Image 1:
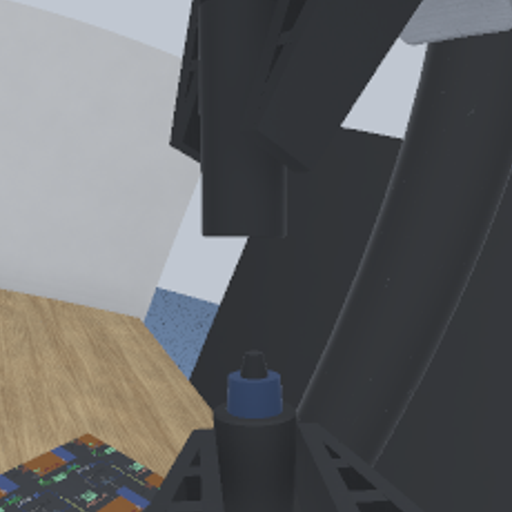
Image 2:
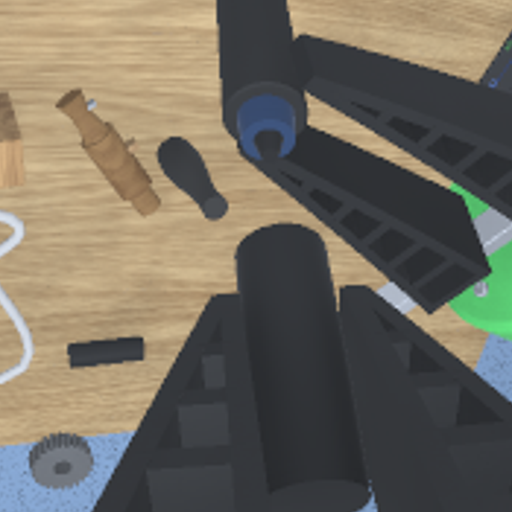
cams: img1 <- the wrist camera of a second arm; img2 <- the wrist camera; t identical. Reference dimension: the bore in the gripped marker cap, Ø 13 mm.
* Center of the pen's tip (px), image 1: [253, 352]
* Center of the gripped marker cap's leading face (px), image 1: [243, 236]
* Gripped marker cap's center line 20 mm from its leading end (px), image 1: [242, 138]
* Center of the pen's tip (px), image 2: [270, 156]
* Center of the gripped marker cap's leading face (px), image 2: [280, 253]
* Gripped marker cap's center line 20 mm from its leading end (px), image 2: [293, 345]
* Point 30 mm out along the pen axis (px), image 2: [283, 271]
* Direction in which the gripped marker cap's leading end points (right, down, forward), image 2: [-0.07, -0.83, 0.55]
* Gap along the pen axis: 24 mm
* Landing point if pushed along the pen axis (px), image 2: [270, 163]
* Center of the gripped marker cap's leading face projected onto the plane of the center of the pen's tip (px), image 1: [247, 354]
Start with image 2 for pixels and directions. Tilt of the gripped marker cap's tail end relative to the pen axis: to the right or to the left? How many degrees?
2 deg right
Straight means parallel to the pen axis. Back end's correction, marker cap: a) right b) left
b
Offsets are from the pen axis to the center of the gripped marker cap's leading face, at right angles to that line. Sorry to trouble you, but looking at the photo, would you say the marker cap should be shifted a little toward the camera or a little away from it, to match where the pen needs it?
toward
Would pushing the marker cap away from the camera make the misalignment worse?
Yes
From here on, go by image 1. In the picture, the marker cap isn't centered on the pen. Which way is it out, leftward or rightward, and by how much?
Leftward, 1 mm
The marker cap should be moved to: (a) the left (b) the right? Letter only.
b
